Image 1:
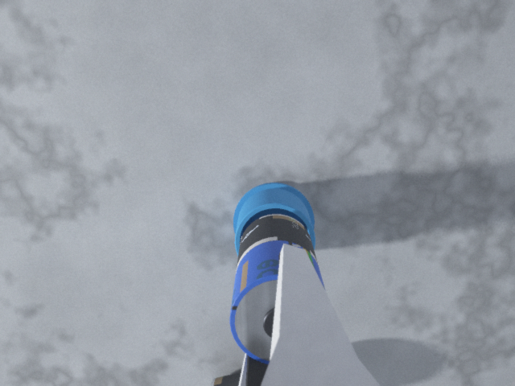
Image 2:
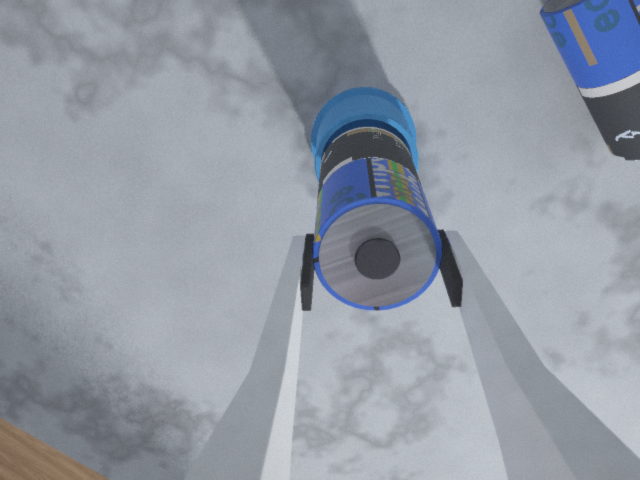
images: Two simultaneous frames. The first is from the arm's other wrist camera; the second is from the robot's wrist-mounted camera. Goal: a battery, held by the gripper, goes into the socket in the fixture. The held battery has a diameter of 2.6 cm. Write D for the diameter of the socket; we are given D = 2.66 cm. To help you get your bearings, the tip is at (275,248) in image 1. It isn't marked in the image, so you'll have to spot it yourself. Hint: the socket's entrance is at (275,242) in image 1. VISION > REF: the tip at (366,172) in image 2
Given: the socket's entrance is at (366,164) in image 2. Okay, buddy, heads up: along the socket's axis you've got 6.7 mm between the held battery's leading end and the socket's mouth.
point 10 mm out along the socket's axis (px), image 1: (275,252)
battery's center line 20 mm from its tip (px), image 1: (277,271)
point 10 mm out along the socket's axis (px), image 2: (367,176)
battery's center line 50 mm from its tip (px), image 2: (377,257)
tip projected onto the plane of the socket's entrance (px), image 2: (365,164)
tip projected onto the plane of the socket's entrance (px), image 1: (275,241)

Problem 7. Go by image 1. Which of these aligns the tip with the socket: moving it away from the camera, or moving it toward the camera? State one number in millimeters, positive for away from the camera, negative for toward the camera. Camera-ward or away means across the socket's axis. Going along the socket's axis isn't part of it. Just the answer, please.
0

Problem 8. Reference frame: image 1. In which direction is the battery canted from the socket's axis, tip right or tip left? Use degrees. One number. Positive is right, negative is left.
0

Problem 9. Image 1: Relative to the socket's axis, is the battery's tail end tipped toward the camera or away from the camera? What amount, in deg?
0 deg

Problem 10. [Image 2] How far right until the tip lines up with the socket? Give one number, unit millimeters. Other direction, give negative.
0
